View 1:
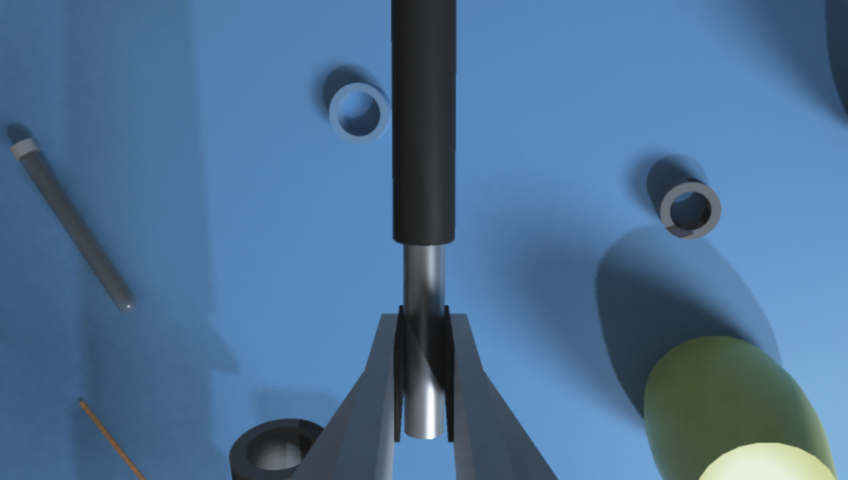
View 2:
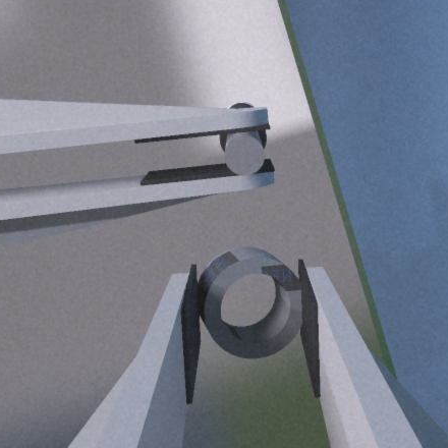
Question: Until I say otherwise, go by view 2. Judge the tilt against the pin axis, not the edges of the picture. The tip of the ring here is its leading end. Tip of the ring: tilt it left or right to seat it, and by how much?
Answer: Right by 11.8°

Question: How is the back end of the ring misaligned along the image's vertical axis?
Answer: Tilted up

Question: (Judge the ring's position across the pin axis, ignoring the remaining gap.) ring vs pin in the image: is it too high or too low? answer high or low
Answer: low

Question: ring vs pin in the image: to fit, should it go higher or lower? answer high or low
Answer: high

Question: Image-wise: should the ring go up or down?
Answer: Up
